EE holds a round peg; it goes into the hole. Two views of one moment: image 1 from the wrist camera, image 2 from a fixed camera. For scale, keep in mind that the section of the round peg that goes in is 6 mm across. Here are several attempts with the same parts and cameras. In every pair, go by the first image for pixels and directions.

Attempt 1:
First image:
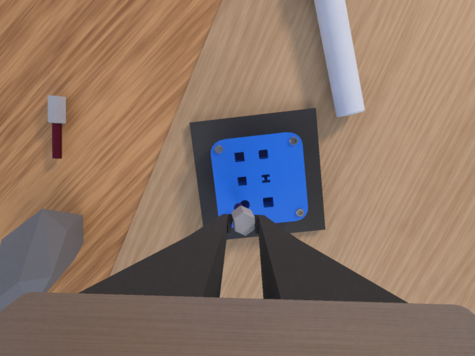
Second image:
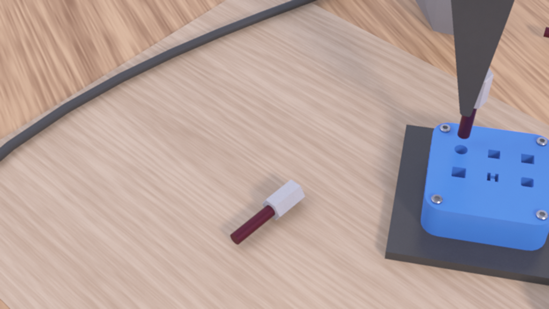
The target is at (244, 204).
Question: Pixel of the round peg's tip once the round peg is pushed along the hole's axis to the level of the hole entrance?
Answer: (238, 205)

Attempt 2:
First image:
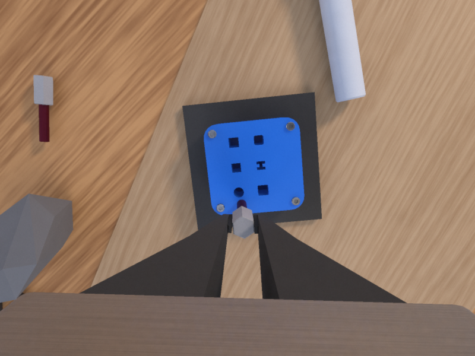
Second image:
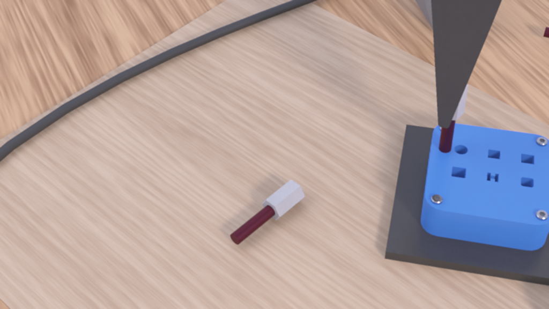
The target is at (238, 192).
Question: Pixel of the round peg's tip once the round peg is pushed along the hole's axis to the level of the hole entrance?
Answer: (241, 204)

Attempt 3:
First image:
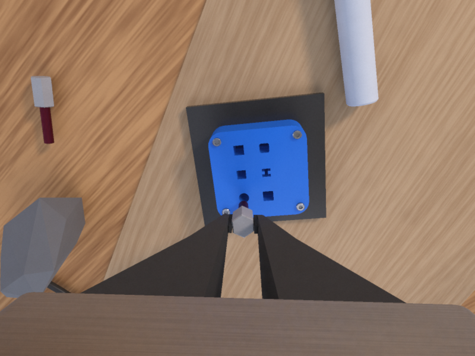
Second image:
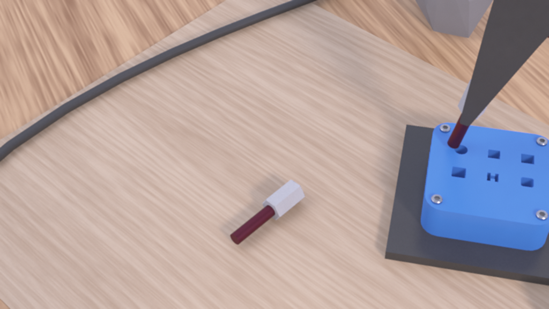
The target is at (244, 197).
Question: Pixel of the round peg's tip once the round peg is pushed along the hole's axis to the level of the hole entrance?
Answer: (243, 203)

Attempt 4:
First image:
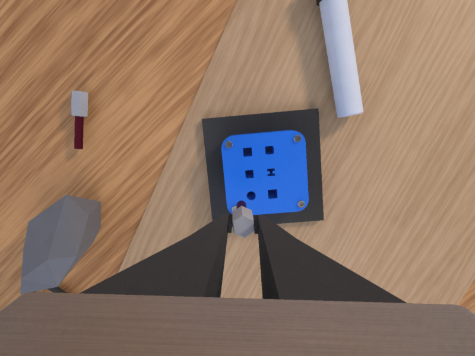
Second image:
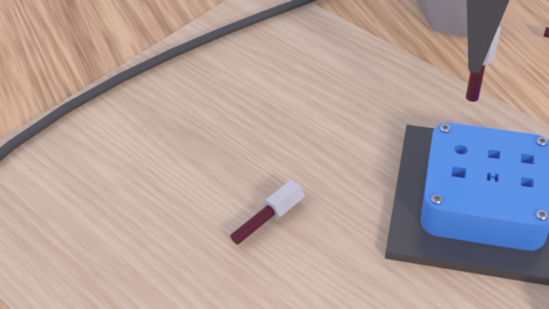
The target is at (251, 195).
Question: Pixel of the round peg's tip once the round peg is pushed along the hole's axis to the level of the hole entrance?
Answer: (241, 195)

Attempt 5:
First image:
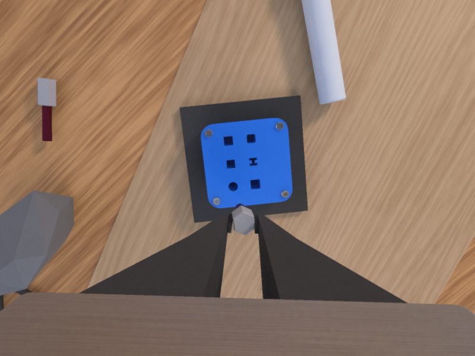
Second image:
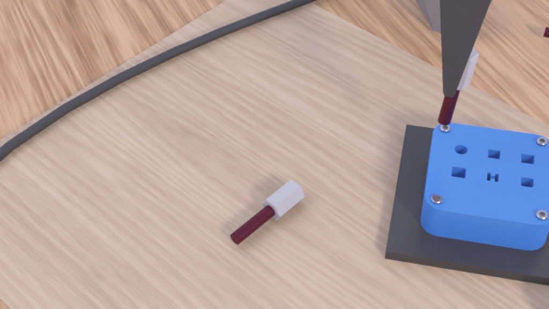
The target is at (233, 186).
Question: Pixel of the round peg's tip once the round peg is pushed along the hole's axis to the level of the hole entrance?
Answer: (238, 200)
